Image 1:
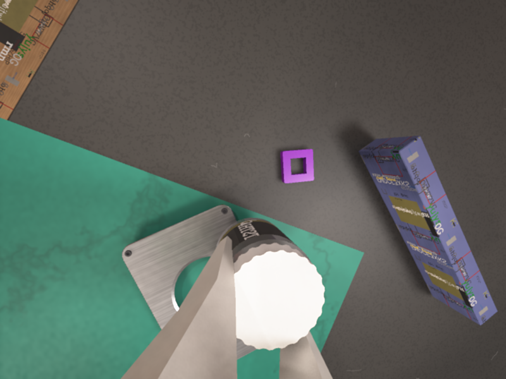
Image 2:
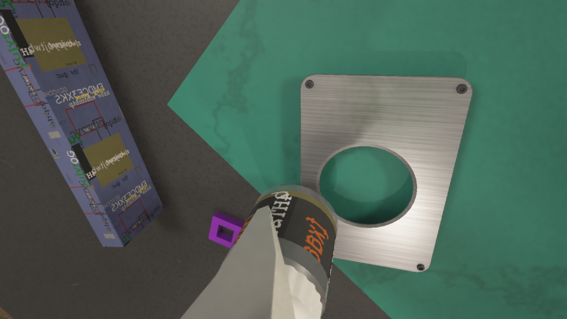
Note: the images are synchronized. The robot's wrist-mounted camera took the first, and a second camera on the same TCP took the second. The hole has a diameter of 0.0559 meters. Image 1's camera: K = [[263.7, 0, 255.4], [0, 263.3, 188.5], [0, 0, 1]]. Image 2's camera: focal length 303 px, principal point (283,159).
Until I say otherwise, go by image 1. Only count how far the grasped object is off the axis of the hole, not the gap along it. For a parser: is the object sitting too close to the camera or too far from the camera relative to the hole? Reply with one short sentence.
It is too close to the camera.

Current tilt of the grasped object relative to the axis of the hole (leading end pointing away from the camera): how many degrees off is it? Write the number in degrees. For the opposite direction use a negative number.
2

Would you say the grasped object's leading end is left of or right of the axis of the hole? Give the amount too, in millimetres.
Right, 37.4 mm

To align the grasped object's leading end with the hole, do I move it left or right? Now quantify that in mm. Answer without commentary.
Left, 37.4 mm
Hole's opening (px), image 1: (210,290)
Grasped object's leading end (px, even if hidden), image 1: (251,252)
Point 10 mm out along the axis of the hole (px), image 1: (211,297)
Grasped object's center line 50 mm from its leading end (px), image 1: (266,282)
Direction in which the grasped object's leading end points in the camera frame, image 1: [-0.19, -0.10, 0.98]
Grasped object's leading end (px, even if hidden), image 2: (295,217)
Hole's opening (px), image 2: (364,188)
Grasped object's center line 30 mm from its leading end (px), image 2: (283,252)
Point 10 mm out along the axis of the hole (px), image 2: (363,197)
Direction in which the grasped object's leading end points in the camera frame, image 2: [0.25, -0.47, 0.84]
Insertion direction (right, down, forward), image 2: [0.27, -0.43, 0.86]
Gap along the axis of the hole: 12.5 mm
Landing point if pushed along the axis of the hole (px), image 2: (300,206)
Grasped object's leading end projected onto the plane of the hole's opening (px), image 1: (248,246)
